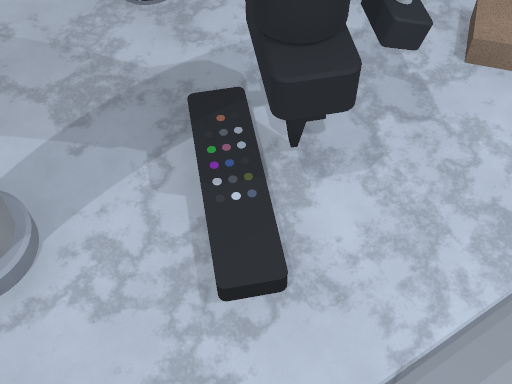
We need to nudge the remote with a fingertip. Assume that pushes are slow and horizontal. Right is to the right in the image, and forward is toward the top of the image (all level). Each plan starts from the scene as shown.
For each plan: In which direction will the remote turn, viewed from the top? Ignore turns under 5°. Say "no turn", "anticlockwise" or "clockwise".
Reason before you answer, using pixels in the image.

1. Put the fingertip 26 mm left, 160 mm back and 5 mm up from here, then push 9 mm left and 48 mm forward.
Center of mass: (232, 182)
Path: (262, 325) to (249, 260)
Looking along the push, its line passes 1 mm right of the center of mass.
That leaves almost no lever to turn it.
Answer: no turn

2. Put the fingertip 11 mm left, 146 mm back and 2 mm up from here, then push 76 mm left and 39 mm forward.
Center of mass: (232, 182)
Path: (284, 307) to (177, 257)
Looking along the push, its line passes 75 mm left of the center of mass.
Pushing on the left turns it clockwise.
Answer: clockwise

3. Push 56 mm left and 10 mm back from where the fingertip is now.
Center of mass: (232, 182)
Path: (293, 143) to (224, 153)
Looking along the push, its line passes 33 mm right of the center of mass.
Pushing on the right turns it counterclockwise.
Answer: anticlockwise

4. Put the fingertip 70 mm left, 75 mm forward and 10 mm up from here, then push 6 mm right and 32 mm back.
Center of mass: (232, 182)
Path: (211, 72) to (216, 98)
The line of the push goes through the center of mass.
That leaves almost no lever to turn it.
Answer: no turn

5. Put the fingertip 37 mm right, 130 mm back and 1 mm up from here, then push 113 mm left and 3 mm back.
Center of mass: (232, 182)
Path: (354, 285) to (191, 290)
Looking along the push, its line passes 90 mm left of the center of mass.
Pushing on the left turns it clockwise.
Answer: clockwise
